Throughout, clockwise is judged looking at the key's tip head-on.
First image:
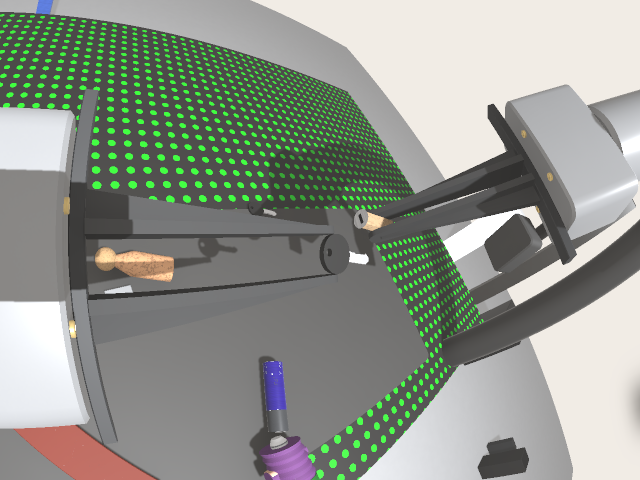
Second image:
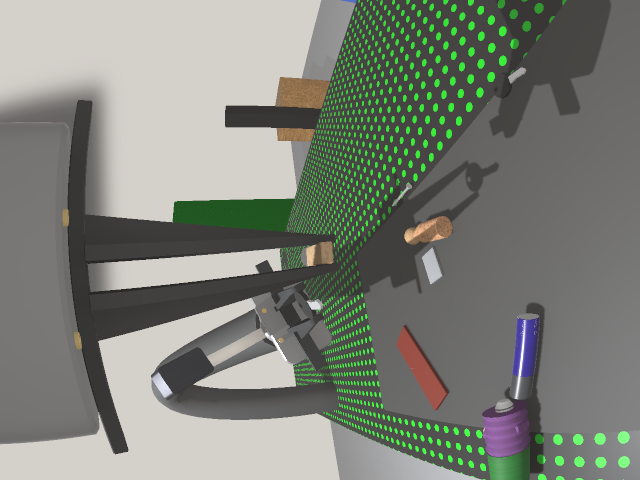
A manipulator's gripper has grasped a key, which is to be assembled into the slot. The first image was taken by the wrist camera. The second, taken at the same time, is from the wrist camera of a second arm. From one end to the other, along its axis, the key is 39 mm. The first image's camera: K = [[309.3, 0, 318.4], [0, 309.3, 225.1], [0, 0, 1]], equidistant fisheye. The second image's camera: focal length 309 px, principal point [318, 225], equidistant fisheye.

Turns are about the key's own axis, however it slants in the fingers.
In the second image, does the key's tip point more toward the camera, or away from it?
Toward
